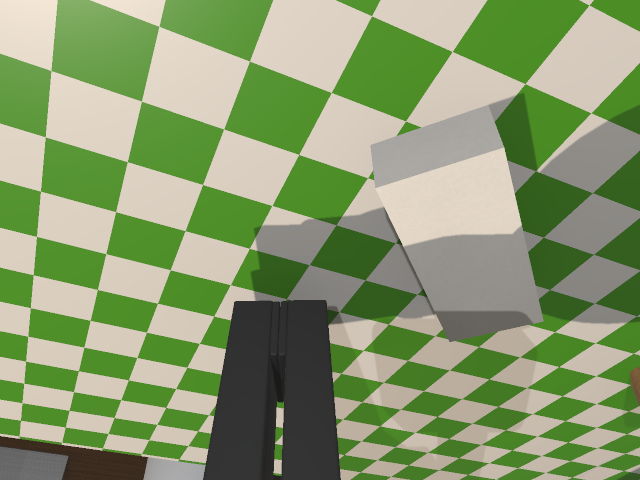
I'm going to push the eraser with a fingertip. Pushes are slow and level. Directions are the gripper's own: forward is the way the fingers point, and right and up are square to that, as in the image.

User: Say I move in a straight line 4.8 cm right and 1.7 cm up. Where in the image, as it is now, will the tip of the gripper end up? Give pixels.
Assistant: (488, 283)

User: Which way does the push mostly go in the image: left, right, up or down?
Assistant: right

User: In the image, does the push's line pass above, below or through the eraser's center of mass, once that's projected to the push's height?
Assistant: Below it

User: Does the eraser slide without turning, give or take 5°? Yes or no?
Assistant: No

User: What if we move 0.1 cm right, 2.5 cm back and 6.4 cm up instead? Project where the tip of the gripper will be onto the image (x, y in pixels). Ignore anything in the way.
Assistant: (252, 228)
